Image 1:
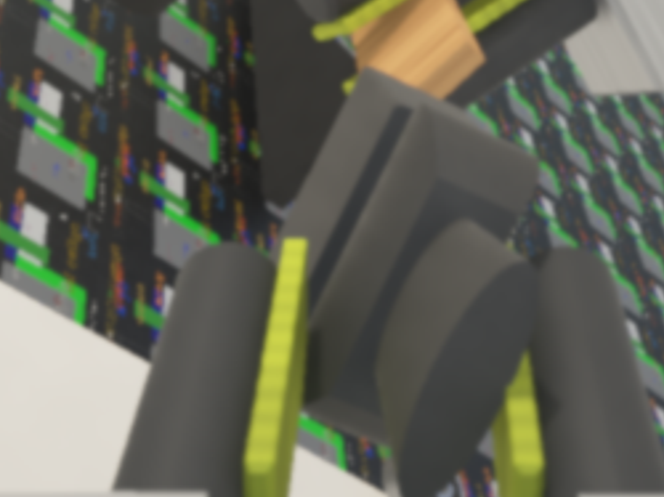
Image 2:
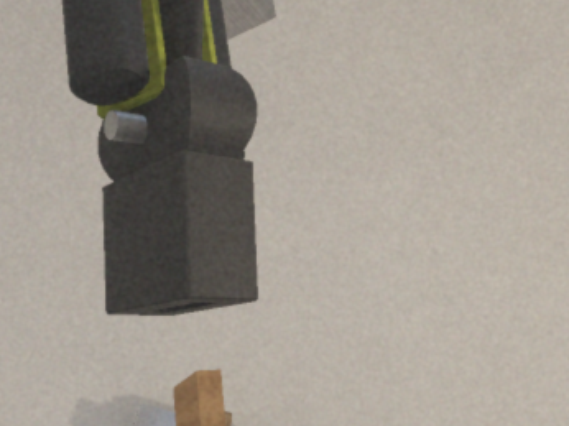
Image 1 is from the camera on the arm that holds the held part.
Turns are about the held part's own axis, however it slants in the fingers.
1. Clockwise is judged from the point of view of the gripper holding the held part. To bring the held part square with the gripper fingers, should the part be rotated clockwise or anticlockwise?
Anticlockwise

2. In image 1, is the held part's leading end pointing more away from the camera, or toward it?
Away

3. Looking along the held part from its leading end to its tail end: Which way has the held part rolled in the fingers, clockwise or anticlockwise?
Anticlockwise

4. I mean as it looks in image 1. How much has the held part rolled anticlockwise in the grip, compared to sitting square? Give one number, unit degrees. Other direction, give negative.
-26

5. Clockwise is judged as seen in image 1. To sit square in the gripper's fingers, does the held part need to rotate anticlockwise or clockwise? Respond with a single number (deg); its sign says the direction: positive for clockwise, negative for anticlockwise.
-26
